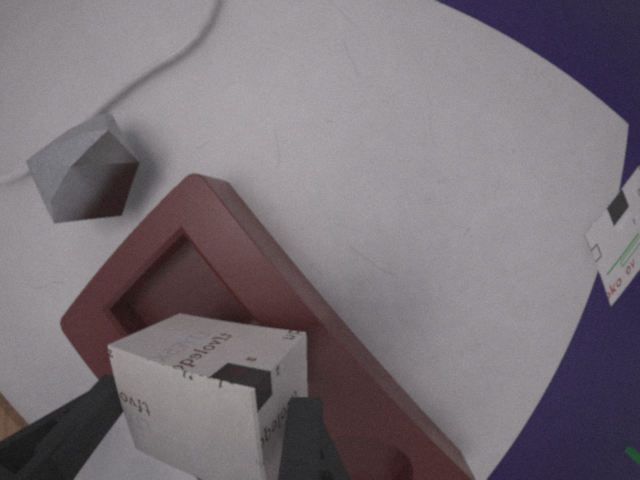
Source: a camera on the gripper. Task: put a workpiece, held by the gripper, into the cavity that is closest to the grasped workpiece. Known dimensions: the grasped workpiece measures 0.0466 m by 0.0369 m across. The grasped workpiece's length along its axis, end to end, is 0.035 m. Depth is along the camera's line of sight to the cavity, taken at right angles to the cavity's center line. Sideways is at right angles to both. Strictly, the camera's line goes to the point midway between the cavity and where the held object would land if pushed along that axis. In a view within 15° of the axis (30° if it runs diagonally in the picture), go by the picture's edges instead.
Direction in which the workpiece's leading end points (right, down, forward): [0.26, -0.09, 0.96]
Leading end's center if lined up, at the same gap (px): (158, 326)
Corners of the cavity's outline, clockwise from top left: (181, 233), (252, 321), (168, 386), (106, 311)
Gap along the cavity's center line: 10.7 mm

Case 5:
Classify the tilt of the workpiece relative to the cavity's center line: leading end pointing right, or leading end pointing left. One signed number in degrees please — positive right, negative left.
11.3

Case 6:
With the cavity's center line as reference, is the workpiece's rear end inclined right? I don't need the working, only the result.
No
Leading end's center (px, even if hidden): (241, 373)

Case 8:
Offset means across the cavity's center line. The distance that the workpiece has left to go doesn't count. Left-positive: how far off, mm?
-31.5 mm
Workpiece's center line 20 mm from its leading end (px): (209, 402)
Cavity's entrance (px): (171, 317)
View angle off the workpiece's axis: 41.3 deg
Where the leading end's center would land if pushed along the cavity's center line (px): (248, 359)

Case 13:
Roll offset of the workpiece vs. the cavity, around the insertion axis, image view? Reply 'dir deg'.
cw 39.0
